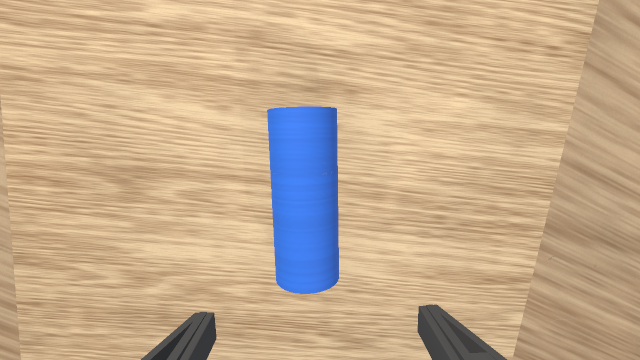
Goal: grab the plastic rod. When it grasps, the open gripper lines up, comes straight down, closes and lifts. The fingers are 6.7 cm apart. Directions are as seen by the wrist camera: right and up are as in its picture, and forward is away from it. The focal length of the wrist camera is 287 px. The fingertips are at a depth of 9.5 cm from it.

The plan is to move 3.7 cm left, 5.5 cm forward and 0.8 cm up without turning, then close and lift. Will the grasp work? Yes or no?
No

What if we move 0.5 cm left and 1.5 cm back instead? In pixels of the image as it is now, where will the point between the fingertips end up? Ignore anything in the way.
(300, 349)

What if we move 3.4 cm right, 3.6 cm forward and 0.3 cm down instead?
(392, 290)

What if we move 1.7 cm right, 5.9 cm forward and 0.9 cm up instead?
(350, 251)
